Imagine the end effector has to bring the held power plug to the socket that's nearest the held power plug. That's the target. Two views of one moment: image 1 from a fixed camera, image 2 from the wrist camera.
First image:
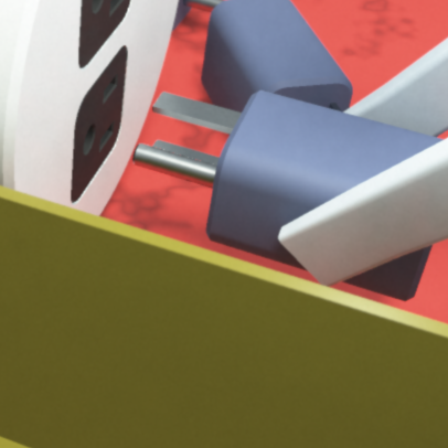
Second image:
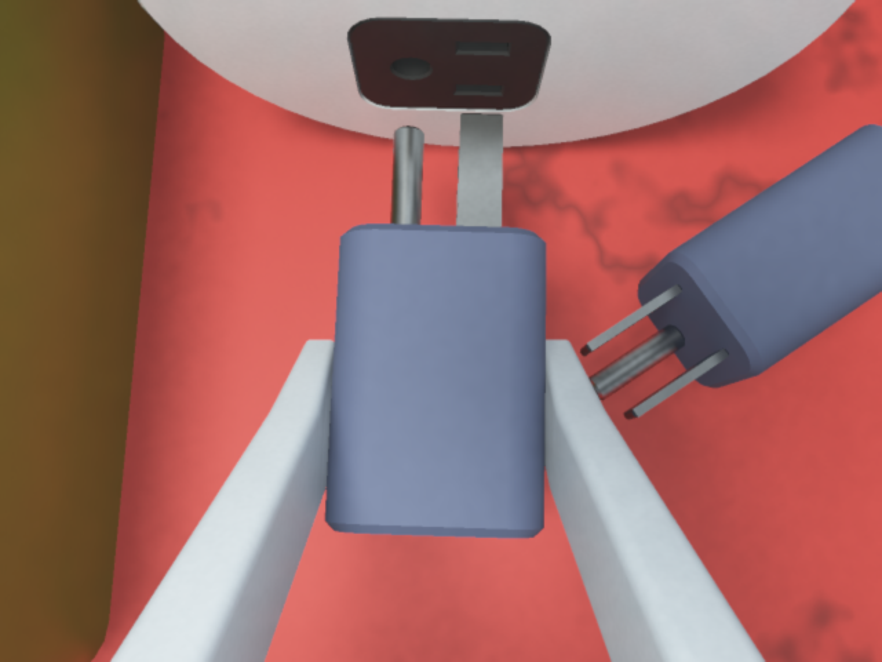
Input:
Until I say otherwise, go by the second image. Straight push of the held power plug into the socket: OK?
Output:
Yes. It's lined up and straight, so slide it straight in.
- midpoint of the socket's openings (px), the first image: x=100, y=124
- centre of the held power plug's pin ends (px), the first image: x=145, y=138
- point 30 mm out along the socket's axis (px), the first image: x=234, y=162
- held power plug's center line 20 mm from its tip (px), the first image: x=236, y=164
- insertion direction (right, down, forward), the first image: [-0.92, -0.27, 0.28]
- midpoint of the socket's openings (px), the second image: x=448, y=69
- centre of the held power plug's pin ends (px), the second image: x=446, y=132
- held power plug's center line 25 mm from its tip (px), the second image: x=441, y=288
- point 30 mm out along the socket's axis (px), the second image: x=443, y=252
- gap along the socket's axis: 10.4 mm
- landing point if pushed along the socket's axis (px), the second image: x=448, y=70
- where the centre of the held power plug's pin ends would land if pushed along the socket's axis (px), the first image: x=99, y=125
